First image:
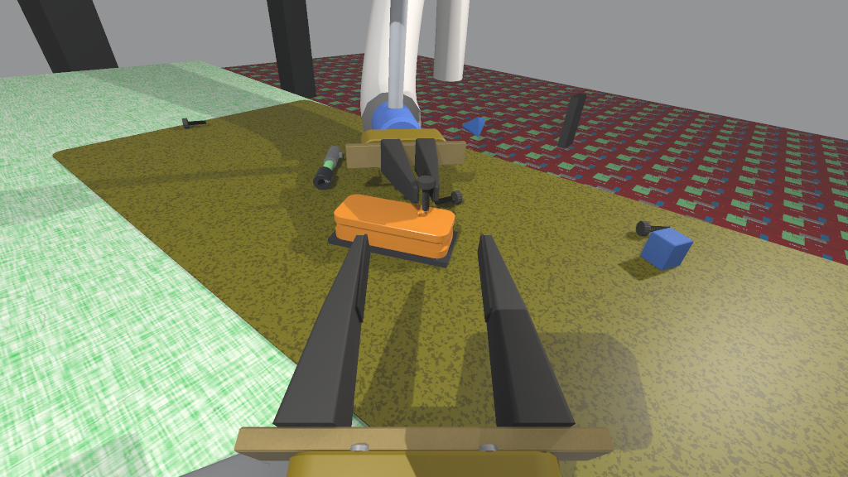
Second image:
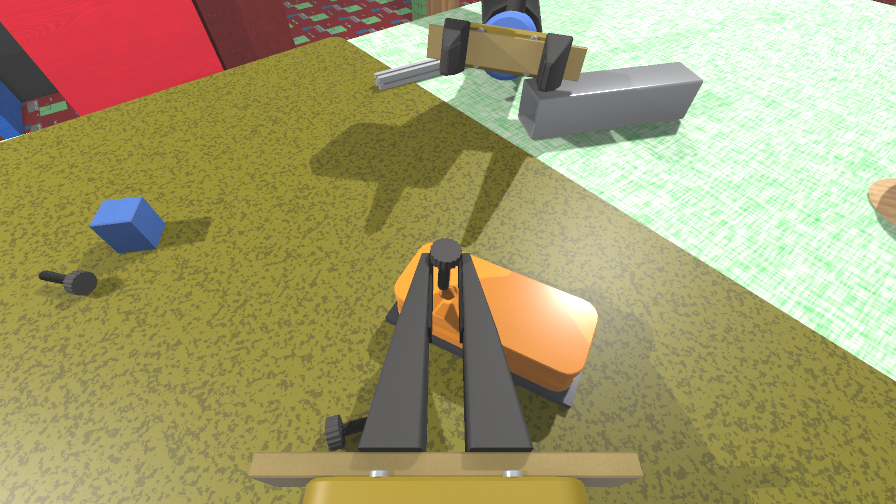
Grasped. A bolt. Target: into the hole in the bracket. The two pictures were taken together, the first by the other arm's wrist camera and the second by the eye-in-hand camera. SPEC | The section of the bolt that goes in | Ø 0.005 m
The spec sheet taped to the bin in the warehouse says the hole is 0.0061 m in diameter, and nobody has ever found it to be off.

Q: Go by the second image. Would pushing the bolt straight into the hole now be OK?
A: Not yet. Tilt the bolt's rear end 2.8 deg left, pivoting on its tip. Move the bolt 2.2 mm right and 0.8 mm toward the camera. Then push it straight in.

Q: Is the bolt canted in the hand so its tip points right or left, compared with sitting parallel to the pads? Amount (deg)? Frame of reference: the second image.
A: left, 2.8 deg
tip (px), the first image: (425, 209)
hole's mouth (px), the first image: (422, 214)
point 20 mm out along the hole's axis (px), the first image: (423, 188)
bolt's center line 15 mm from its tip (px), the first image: (425, 190)
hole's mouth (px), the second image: (448, 292)
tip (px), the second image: (443, 285)
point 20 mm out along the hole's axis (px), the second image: (448, 264)
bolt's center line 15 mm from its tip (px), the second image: (445, 264)
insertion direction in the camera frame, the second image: [0.00, 0.62, 0.79]
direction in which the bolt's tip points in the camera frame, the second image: [-0.05, 0.62, 0.78]
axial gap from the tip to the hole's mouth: 4.0 mm
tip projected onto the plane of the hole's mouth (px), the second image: (443, 290)
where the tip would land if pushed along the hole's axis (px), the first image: (425, 214)

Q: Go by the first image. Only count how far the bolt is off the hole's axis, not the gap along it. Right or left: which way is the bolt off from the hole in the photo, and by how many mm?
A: Right, 2.3 mm

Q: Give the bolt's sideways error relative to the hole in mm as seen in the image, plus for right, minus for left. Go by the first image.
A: +2.3 mm
